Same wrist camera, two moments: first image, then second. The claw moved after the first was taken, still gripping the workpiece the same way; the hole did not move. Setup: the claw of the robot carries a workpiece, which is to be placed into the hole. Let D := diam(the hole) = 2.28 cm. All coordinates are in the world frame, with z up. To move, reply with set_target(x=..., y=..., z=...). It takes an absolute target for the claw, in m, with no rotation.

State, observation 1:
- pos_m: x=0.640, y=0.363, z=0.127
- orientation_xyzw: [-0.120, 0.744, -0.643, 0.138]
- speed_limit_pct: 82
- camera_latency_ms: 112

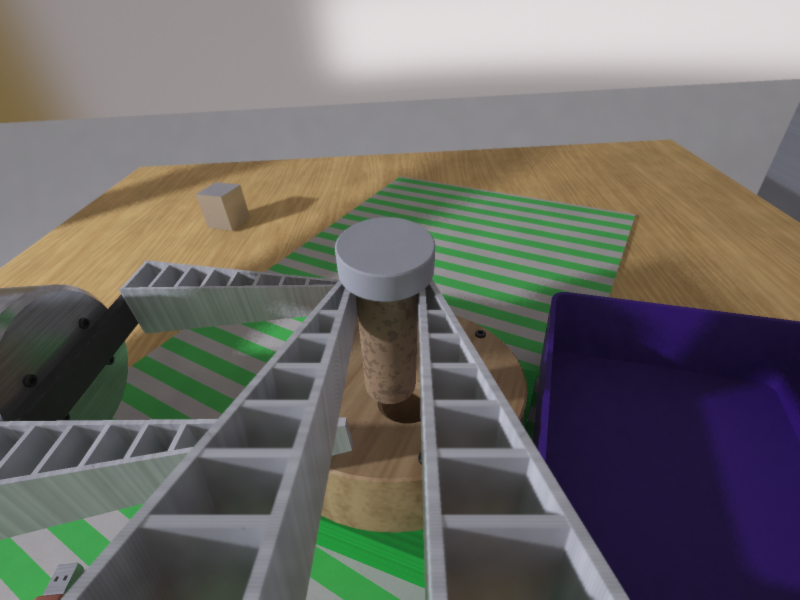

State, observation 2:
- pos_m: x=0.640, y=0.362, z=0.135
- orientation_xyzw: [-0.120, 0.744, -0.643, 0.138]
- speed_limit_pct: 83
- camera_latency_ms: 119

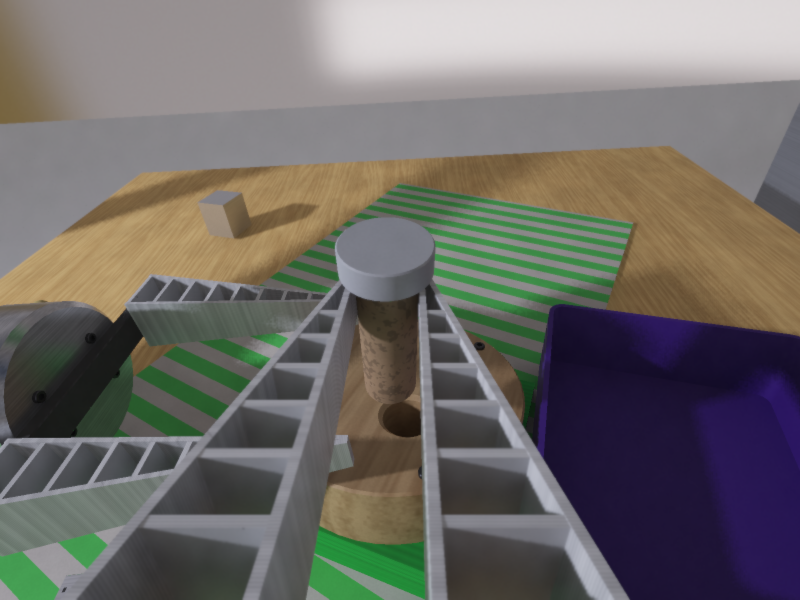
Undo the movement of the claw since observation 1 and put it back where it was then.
set_target(x=0.640, y=0.363, z=0.127)
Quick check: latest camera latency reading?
119 ms
